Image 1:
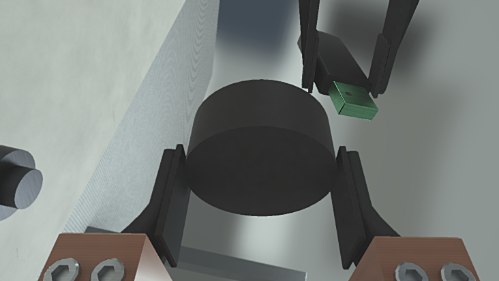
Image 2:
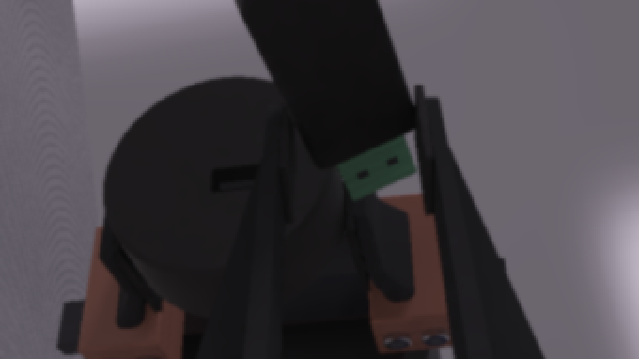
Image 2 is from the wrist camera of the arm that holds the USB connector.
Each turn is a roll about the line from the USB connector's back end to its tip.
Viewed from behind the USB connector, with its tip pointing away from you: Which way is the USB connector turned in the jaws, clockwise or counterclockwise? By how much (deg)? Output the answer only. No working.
counterclockwise, 17 deg
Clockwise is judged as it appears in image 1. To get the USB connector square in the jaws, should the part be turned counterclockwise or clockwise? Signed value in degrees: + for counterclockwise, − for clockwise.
17
